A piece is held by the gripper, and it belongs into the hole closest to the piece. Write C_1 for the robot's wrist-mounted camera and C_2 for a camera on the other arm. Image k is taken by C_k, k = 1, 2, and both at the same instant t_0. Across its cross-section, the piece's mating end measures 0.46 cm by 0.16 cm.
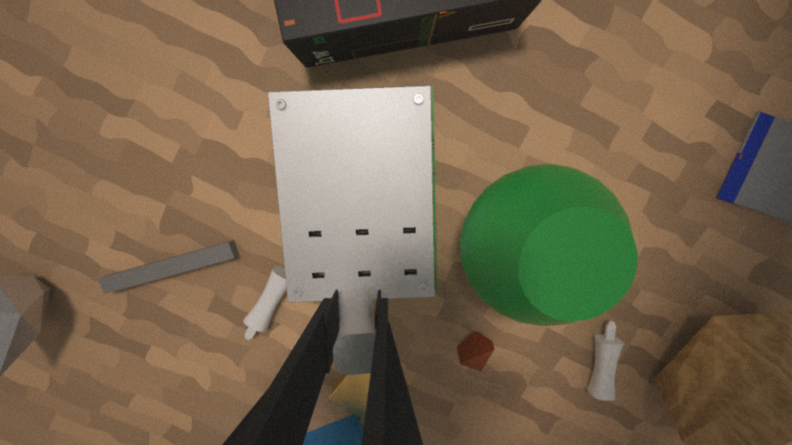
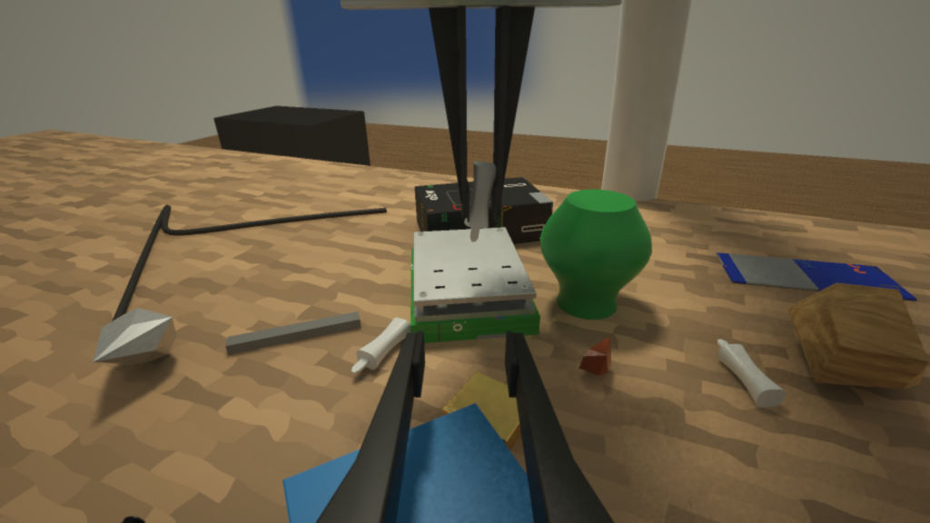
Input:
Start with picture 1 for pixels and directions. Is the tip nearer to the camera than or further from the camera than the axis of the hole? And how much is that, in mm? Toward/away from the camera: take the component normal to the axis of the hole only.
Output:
Nearer, 1 mm

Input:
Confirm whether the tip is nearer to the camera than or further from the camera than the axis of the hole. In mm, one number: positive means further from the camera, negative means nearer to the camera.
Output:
-1

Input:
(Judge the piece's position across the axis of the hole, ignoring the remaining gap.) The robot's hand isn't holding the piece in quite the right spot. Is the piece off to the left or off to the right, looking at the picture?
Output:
It's off to the left.

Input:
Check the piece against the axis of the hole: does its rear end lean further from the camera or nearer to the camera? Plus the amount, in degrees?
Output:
Nearer, 3 deg

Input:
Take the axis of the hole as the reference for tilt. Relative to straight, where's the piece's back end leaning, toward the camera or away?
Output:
It's leaning toward the camera.

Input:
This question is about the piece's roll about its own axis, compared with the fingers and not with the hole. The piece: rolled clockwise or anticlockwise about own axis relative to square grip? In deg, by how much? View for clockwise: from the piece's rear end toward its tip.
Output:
0 deg
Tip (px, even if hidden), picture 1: [353, 292]
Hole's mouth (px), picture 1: [364, 273]
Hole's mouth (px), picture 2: [476, 284]
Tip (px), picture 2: [473, 241]
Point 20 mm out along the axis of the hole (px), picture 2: [476, 254]
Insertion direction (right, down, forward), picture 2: [0.01, 0.89, 0.47]
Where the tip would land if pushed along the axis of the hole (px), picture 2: [473, 283]
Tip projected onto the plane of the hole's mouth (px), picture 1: [360, 270]

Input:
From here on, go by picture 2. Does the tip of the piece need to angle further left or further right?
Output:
Further right
